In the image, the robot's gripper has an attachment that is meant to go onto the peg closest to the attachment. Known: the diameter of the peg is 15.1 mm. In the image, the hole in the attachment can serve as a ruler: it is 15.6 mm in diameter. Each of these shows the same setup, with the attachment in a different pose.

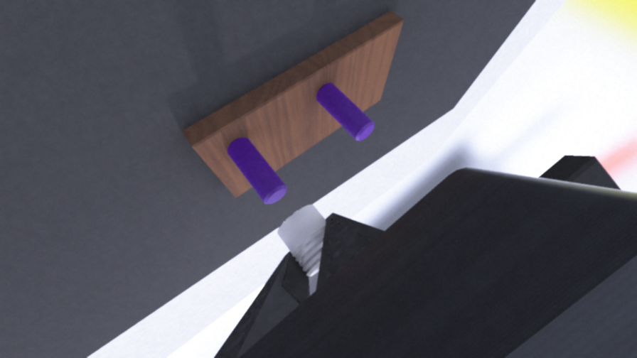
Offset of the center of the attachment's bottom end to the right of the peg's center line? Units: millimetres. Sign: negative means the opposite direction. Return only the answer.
+0.4

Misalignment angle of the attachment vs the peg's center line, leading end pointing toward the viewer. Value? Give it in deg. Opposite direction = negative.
0.0

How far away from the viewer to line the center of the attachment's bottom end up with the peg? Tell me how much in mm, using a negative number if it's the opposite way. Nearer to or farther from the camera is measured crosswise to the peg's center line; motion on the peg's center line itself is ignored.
-2.4

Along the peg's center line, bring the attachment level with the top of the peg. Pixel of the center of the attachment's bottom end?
(278, 197)

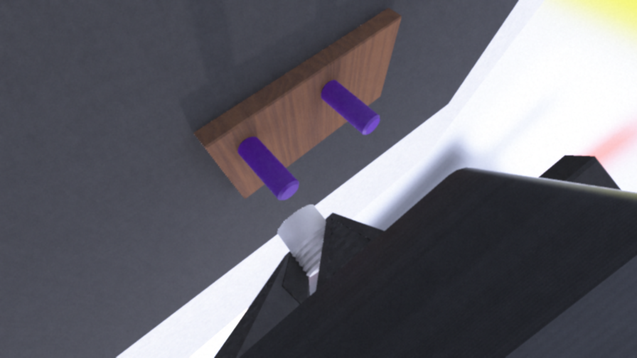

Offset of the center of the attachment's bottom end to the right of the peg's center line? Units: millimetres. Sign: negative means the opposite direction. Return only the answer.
-7.4

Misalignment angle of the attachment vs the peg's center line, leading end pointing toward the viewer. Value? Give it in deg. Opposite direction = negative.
+0.6

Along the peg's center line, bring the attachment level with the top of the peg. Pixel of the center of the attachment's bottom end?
(279, 201)

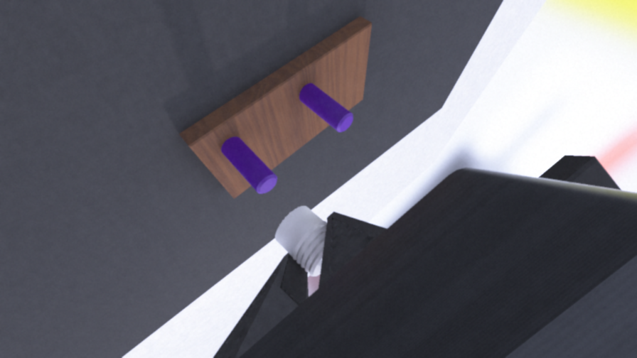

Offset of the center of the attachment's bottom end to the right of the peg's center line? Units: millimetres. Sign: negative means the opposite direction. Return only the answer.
-4.7

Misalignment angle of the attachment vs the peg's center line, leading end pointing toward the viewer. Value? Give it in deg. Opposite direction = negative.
-4.4

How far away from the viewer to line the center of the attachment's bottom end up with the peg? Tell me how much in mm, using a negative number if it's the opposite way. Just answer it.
+4.0

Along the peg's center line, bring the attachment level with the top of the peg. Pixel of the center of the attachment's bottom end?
(260, 188)

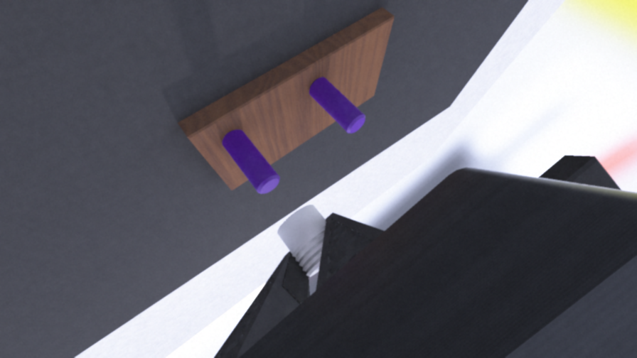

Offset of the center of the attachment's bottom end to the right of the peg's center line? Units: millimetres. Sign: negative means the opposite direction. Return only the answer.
0.0

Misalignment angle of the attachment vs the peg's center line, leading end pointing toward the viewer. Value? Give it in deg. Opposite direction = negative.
0.0

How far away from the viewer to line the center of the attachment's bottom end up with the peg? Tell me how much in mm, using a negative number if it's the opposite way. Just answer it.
0.0

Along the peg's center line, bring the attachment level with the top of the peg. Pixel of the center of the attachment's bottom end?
(270, 186)

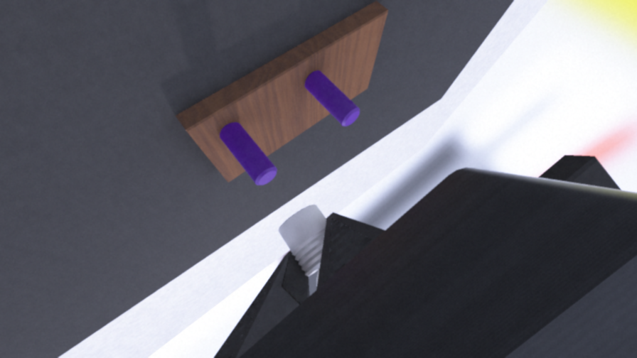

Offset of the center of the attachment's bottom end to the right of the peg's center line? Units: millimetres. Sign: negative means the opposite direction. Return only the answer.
-0.9

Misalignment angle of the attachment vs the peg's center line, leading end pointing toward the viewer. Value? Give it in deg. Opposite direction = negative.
0.0

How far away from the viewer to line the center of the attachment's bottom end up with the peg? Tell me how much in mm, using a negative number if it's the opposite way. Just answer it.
+4.1

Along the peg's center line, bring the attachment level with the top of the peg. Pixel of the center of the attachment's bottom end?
(264, 176)

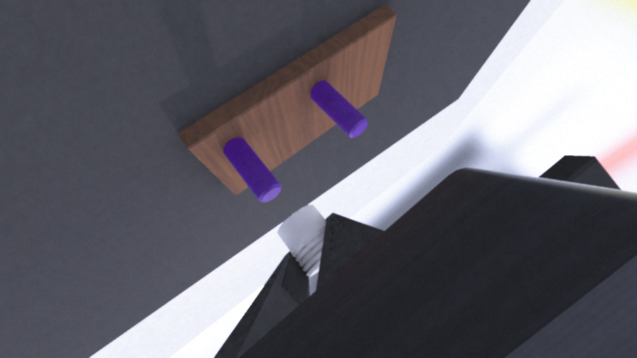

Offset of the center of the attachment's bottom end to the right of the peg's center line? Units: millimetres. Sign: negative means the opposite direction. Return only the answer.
+2.1

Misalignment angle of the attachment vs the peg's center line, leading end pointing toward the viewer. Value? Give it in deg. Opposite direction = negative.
+0.1

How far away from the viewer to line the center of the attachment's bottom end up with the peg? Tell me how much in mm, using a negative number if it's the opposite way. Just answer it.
+0.5

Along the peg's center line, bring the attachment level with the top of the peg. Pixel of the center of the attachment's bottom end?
(274, 192)

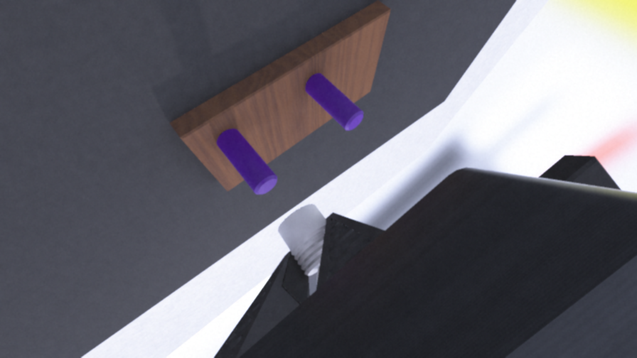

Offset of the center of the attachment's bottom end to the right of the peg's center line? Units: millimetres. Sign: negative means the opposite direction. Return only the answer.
+1.3

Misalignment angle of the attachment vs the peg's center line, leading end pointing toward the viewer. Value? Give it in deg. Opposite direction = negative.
-3.7

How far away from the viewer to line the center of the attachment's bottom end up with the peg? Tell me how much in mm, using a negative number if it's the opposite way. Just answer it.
-4.7

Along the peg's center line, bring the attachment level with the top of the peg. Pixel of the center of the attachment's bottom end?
(271, 187)

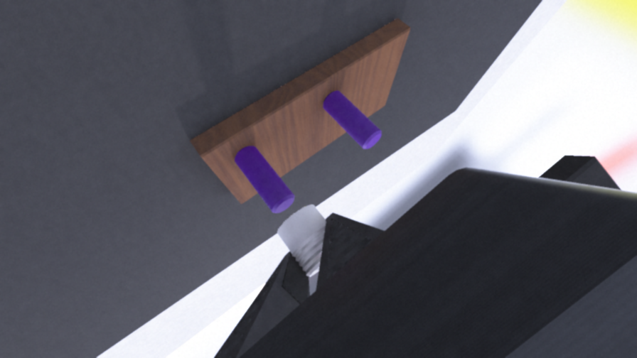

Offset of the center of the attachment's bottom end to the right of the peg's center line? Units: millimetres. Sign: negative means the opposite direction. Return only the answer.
+0.2

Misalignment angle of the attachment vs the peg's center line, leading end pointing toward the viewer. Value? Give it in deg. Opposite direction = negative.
+0.3

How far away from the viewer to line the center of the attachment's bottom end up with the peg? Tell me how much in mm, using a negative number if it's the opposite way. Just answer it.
0.0

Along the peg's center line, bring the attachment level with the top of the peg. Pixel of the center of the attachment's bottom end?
(285, 205)
